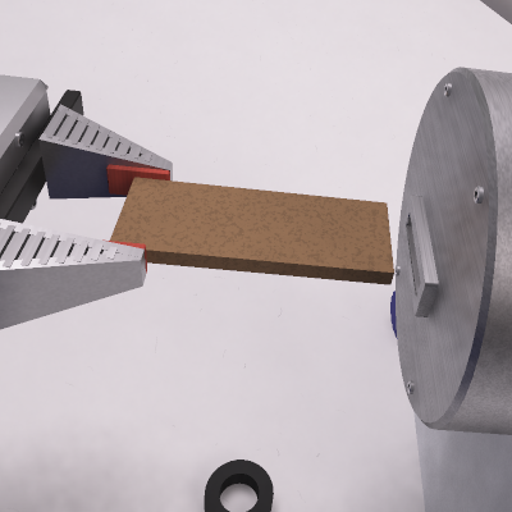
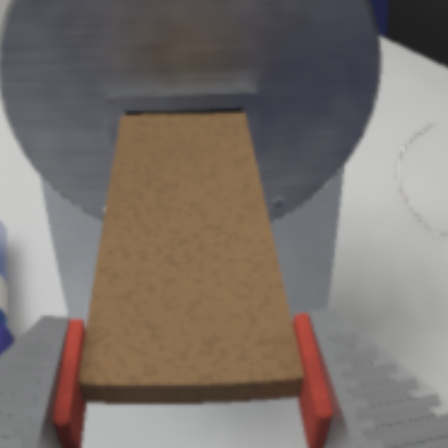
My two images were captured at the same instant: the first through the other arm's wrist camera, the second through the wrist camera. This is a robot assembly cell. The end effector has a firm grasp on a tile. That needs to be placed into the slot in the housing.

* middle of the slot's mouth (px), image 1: (412, 252)
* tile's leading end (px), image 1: (389, 241)
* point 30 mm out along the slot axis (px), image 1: (325, 243)
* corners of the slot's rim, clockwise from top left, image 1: (409, 212), (420, 282), (416, 296), (406, 225)
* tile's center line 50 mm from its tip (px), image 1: (240, 227)
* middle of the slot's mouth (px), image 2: (183, 120)
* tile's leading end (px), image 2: (183, 123)
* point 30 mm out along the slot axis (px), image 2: (184, 177)
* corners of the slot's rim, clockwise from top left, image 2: (123, 112), (241, 108), (241, 127), (125, 130)
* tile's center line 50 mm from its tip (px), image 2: (186, 241)
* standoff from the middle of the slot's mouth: 9 mm
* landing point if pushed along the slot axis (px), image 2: (183, 108)
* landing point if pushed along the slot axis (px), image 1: (415, 244)
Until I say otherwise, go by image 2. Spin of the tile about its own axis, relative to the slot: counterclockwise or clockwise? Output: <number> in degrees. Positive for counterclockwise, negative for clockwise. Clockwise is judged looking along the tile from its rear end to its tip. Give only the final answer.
-1
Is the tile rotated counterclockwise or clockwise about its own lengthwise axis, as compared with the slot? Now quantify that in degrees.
clockwise, 1°
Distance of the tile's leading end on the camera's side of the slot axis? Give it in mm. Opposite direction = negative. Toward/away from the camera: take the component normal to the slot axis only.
4
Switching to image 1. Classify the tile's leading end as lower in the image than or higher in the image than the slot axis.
higher
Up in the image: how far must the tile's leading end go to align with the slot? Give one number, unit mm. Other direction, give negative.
-3
